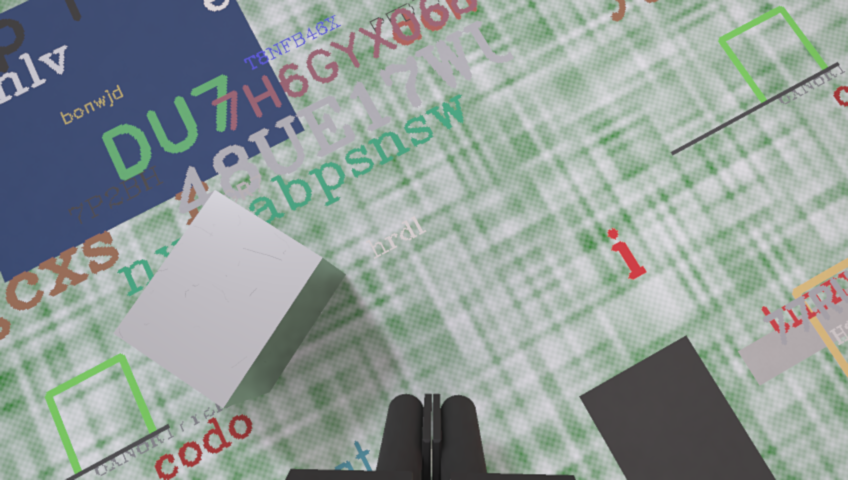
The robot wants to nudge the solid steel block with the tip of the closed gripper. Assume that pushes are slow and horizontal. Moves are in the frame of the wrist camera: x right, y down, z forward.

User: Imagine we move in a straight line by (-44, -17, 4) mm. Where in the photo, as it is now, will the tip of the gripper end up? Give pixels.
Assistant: (247, 357)

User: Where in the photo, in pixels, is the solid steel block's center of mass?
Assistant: (244, 300)

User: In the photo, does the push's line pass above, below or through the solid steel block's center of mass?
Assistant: Below it

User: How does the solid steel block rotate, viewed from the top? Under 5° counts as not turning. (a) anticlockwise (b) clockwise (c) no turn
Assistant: b
